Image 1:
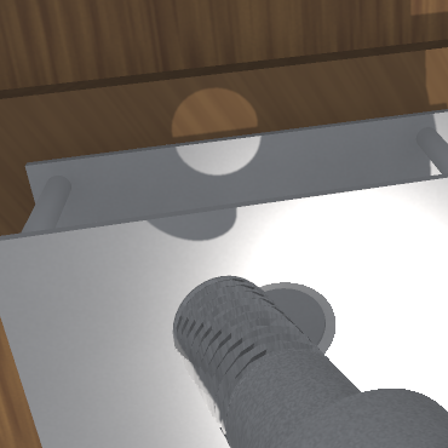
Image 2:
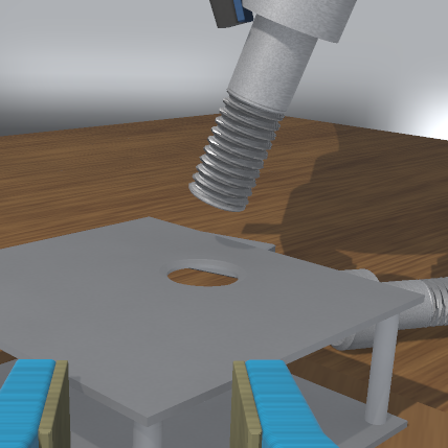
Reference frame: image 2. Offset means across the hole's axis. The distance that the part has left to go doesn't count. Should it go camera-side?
Yes.

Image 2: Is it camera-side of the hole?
No.

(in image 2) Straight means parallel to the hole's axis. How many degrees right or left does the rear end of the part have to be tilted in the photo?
19° left.

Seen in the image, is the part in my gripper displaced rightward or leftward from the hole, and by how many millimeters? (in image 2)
Rightward, 2.6 mm

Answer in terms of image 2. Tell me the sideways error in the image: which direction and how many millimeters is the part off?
Right, 2.6 mm

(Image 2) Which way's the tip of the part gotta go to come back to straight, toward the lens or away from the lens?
Toward

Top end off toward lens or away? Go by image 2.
toward

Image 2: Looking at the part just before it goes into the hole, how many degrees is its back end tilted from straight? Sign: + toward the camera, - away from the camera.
+5°
